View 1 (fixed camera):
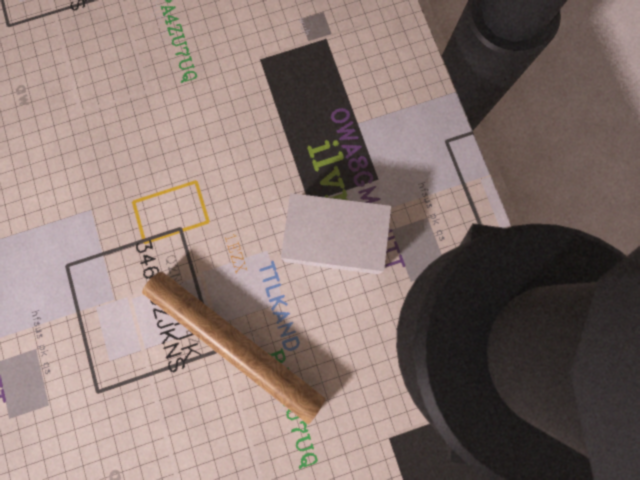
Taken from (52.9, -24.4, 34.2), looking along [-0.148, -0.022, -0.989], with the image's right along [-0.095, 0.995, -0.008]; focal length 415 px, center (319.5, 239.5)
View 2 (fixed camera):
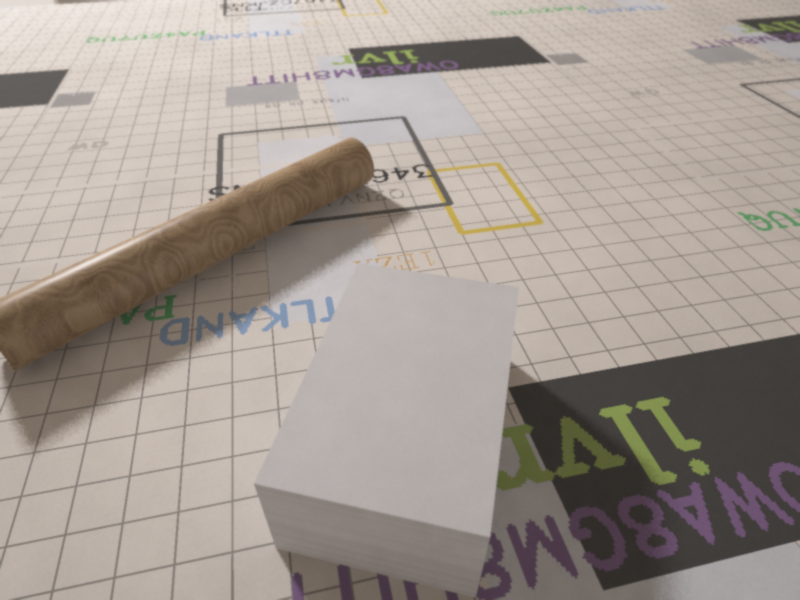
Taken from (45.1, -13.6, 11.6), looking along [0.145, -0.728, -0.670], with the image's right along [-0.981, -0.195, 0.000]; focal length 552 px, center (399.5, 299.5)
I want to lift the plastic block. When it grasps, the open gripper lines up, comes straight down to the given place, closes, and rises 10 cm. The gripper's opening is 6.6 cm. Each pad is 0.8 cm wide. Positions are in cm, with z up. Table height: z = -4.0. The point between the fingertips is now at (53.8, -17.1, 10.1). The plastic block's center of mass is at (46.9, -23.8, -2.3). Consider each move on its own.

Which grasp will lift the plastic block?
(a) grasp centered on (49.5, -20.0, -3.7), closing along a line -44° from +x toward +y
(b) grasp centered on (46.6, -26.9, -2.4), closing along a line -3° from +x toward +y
(b)

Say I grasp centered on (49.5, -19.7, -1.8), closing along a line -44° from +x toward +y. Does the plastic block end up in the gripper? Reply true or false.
false

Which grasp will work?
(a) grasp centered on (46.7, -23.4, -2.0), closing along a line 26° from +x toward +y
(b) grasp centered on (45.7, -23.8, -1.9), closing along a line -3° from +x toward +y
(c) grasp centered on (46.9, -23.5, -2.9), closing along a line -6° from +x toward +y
(c)
